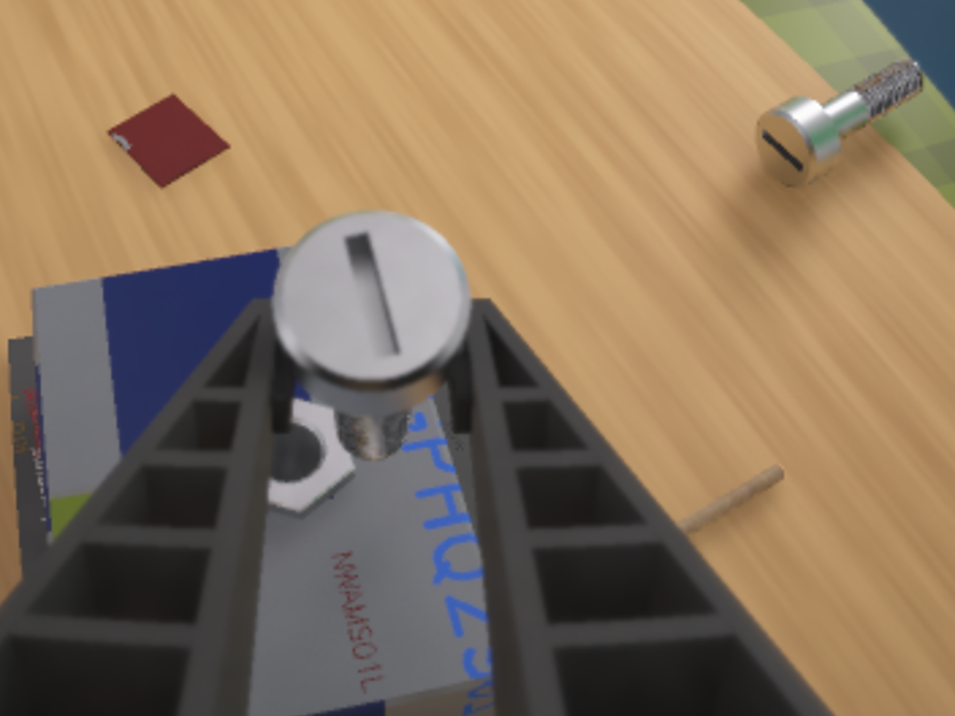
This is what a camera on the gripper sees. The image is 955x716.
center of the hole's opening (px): (287, 449)
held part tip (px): (372, 427)
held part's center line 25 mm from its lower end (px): (372, 379)
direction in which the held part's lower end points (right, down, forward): [0.00, 0.51, 0.86]
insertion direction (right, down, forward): [0.00, 0.70, 0.71]
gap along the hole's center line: 22.3 mm
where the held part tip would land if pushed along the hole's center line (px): (372, 489)
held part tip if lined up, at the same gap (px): (279, 384)

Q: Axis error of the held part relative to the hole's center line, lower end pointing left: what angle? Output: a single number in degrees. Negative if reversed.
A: -1.2

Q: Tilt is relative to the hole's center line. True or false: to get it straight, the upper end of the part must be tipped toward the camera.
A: False

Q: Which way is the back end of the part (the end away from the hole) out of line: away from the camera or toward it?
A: Toward it

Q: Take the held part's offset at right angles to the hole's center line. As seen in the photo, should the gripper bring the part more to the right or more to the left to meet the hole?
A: It should bring it more to the left.

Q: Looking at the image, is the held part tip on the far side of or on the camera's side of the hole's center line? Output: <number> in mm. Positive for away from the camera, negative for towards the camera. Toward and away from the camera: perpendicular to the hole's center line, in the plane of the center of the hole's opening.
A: -9.0

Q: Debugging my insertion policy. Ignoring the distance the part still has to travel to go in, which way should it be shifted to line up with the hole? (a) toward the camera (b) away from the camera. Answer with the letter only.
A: b

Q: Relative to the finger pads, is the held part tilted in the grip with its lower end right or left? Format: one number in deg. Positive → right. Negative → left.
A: 0.1
